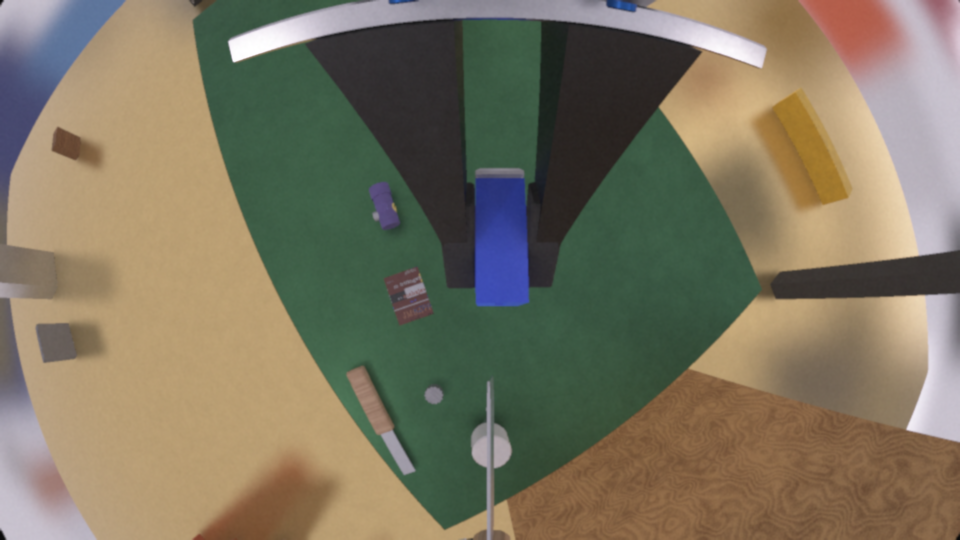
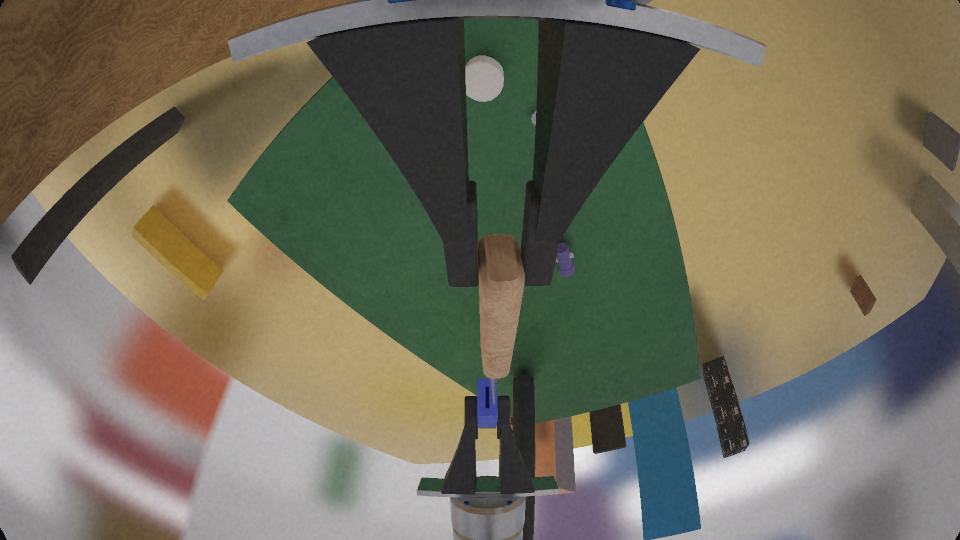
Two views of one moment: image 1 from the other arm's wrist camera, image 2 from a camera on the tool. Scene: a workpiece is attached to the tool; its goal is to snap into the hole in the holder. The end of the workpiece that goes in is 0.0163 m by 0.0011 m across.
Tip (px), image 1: [490, 378]
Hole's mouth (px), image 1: [500, 304]
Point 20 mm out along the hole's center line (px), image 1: [500, 364]
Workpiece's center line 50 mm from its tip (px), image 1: [490, 515]
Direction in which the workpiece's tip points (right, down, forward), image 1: [0.00, -0.98, 0.20]
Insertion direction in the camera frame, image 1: [-0.01, -0.99, 0.14]
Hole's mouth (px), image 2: [487, 396]
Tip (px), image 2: [492, 393]
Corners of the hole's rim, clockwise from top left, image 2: [485, 386], [489, 386], [489, 407], [485, 407]
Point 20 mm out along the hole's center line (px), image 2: [487, 387]
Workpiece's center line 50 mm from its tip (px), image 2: [494, 367]
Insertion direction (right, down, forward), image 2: [0.01, 0.66, 0.75]
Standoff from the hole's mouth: 24 mm
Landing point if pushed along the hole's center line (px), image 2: [491, 403]
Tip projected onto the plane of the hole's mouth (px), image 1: [490, 304]
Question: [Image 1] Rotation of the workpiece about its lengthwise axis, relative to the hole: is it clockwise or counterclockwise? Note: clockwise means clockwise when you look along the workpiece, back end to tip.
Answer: Counterclockwise
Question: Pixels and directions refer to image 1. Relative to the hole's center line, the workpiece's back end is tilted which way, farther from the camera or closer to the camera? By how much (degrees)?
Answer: Closer, 3.1 degrees
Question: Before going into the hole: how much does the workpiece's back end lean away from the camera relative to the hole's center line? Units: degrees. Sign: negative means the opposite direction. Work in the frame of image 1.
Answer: -3.1
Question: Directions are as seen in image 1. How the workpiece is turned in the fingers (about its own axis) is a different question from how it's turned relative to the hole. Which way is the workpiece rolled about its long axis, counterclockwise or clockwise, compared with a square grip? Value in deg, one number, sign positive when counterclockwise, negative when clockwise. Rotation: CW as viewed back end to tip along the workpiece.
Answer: +5.2
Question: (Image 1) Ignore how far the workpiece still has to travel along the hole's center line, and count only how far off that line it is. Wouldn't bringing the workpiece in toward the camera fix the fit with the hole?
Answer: No
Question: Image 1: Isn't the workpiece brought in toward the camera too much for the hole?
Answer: Yes
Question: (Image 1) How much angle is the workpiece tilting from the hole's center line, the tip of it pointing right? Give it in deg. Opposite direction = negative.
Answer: +0.1
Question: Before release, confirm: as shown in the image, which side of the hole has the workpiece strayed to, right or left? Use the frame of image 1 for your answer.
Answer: Left
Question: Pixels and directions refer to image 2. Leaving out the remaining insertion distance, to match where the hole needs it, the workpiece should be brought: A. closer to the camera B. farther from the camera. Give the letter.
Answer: B
